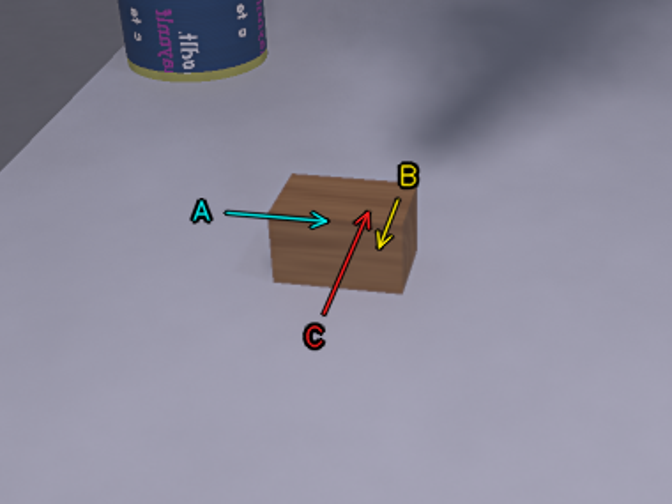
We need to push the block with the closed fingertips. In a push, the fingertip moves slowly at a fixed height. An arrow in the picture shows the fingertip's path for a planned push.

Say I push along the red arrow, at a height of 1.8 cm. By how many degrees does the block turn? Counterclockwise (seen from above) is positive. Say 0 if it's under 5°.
42
